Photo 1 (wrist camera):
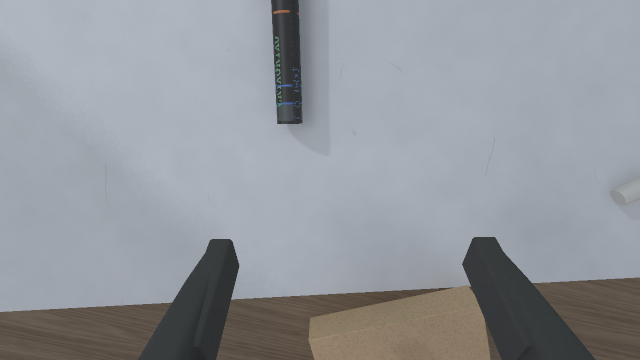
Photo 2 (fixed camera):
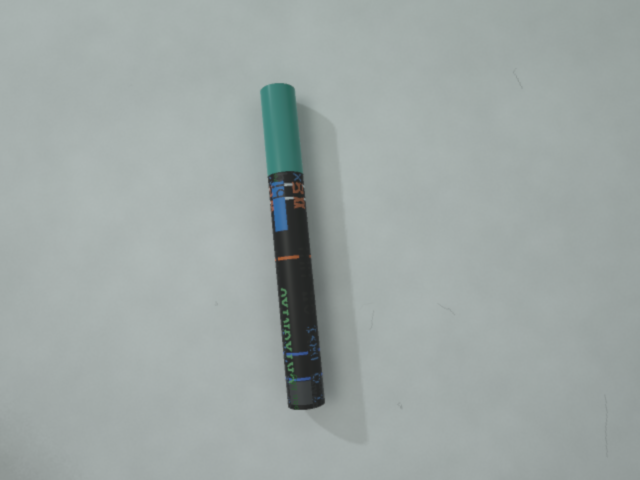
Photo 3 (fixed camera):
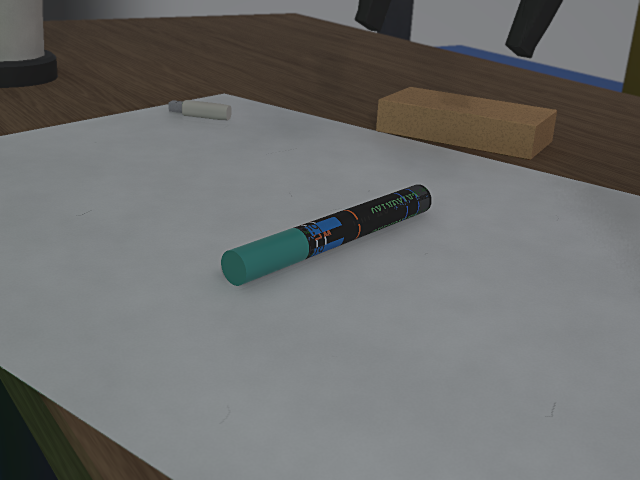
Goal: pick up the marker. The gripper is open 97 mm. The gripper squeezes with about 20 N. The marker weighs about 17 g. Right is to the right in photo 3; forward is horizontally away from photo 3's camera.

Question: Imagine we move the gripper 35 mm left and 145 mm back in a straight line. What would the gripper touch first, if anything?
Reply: Nothing
